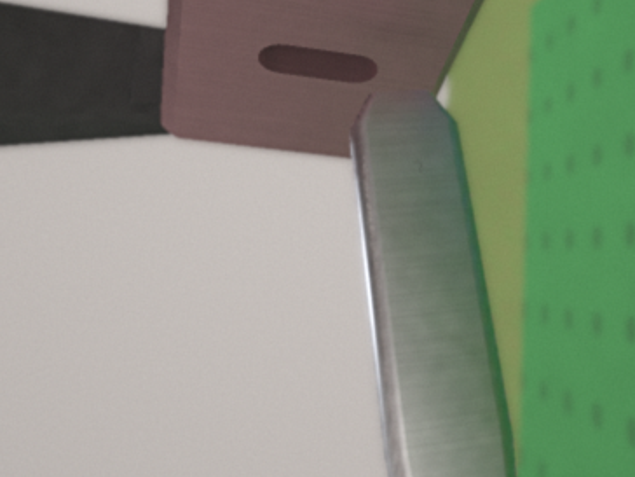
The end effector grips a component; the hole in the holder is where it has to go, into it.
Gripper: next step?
Tilt the component's tail end 8.1° left and 10.2° to the near side, pivoting on its leading end. Roll it 3.8° clockwise, as seen from its tail end. Move the component 9.4 mm left and 2.1 mm to the far side. Then guide it straight in.
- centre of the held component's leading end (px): [399, 95]
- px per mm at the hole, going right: 8.6
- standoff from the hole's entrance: 5.4 mm
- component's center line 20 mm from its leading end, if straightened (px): [399, 266]
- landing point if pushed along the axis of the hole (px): [399, 56]
